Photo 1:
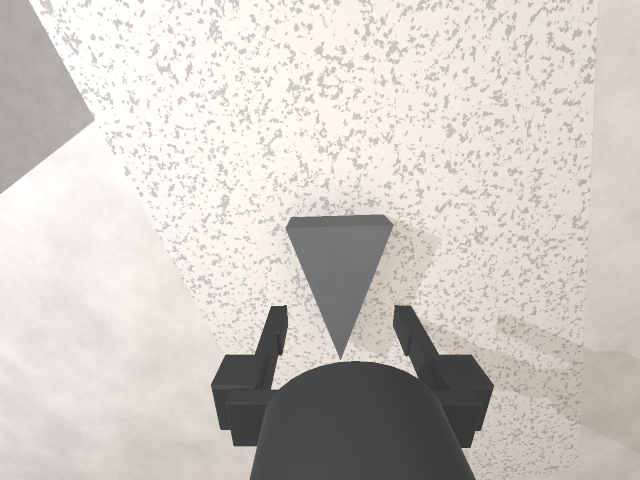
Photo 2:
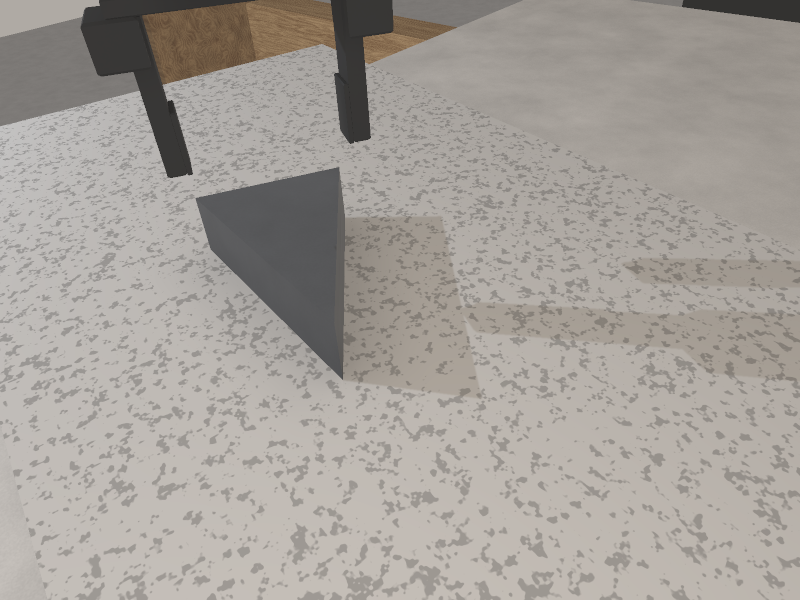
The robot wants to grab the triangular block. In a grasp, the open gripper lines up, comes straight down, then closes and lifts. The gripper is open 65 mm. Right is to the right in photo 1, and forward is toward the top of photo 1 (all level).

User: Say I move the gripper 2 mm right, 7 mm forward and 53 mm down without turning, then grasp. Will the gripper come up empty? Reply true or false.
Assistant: false

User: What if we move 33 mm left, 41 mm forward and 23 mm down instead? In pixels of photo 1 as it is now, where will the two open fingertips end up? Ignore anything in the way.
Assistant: [238, 239] and [338, 238]

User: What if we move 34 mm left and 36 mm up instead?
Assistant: [208, 360] and [342, 360]
